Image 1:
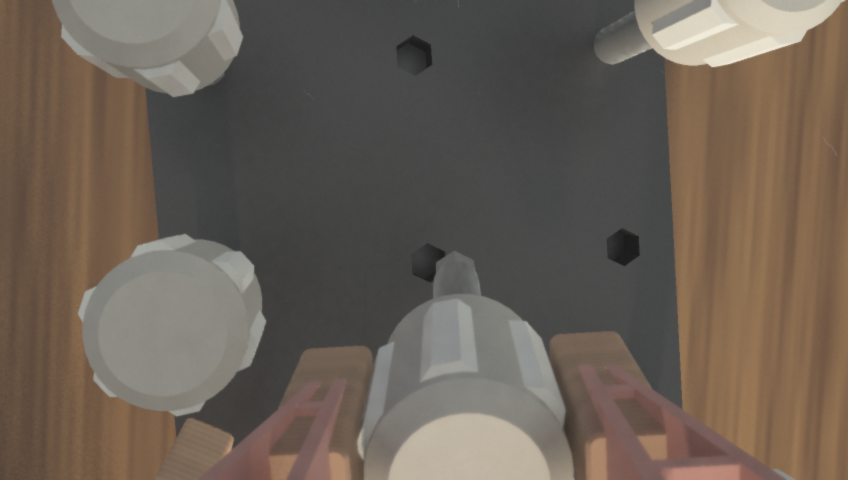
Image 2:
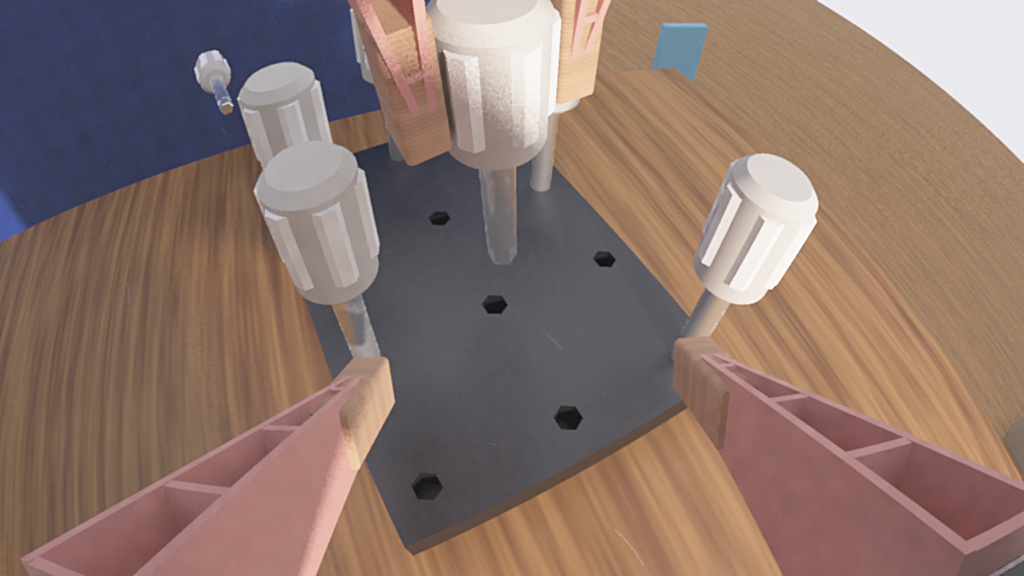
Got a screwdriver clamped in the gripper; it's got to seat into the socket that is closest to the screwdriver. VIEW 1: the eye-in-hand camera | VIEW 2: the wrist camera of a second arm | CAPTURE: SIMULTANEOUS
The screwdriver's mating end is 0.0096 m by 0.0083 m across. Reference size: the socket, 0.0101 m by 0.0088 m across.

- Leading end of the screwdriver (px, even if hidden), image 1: (455, 271)
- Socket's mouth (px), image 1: (428, 262)
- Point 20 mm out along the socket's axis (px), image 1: (440, 269)
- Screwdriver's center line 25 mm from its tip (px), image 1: (457, 303)
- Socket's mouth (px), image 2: (494, 304)
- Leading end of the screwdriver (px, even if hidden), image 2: (502, 254)
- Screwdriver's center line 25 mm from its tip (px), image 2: (500, 212)
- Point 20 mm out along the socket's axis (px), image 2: (495, 270)
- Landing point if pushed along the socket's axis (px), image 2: (500, 302)
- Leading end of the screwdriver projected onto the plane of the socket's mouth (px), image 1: (438, 261)
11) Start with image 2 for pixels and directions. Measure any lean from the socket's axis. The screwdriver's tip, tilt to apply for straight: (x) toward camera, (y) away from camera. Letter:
x
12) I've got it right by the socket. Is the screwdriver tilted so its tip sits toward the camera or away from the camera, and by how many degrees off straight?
Tip away from the camera, 13°
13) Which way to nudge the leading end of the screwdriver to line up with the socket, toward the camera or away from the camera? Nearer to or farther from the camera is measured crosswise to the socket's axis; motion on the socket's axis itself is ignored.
Toward
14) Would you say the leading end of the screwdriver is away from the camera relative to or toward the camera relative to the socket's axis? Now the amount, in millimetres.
Away, 1.3 mm
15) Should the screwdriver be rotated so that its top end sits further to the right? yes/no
yes
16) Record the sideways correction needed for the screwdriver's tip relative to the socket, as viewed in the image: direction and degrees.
Left, 3°
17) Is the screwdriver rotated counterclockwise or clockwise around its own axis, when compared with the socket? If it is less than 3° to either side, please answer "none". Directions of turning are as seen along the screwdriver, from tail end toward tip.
none
